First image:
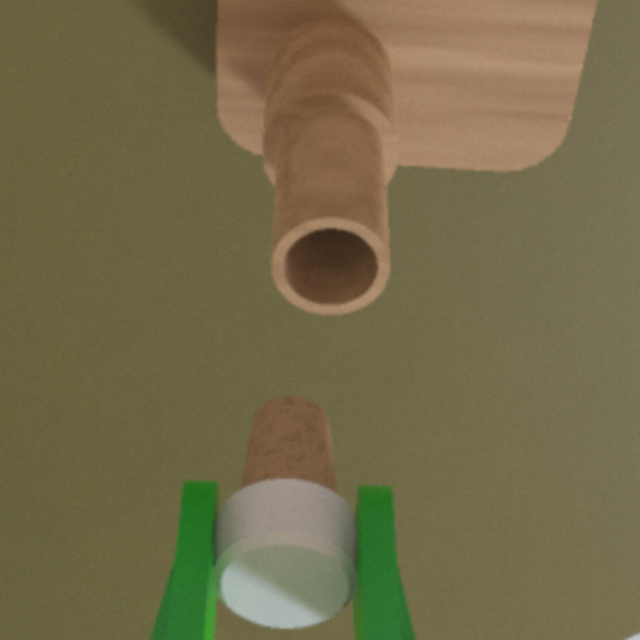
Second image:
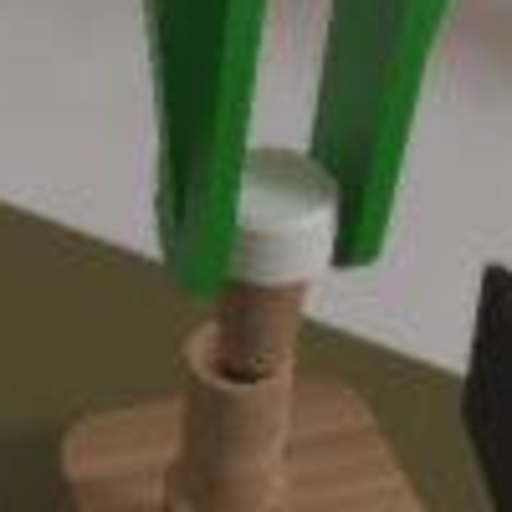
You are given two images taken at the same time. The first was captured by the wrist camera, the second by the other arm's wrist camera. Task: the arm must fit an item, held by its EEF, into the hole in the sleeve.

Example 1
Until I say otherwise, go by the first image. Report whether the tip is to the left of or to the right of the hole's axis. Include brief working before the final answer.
Tip at (290,424), hole at (330,267)
Gap along the axis ≈ 14.0 mm
Pushed straight in, it lands at (292,350)
Its miss has a component of 37.0 px to the left
Scale that way ≈ 7.93 px/mm
Offset = 37.0 / 7.93 = 4.7 mm
So: left

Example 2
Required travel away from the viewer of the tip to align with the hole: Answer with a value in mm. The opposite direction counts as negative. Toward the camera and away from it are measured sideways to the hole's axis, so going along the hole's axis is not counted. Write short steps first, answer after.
The first image: tip at (290,424), hole at (330,267)
The second image: tip at (254,347), hole at (240,354)
Let g be the gap along the axis, d the offset away from the first image's camera, and s the offset to the right in the first image
s ≈ -4.7 mm
In the first image it looks 18.9 mm out along the axis: 0.59 g + 0.81 d + 0.02 s = 18.9
In the second image it looks 1.0 mm out along the axis: 0.74 g - 0.6 d + 0.3 s = 1.0
Solving: g = 14.0 mm, d = 13.3 mm
So: -13.3
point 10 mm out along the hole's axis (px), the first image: (331,318)
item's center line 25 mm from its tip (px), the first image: (285,581)
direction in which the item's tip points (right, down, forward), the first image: [0.02, -0.70, 0.72]
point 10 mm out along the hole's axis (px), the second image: (246,298)
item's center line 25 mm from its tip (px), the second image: (271,188)
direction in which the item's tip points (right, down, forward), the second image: [-0.08, 0.75, 0.66]
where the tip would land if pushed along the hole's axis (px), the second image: (246,427)
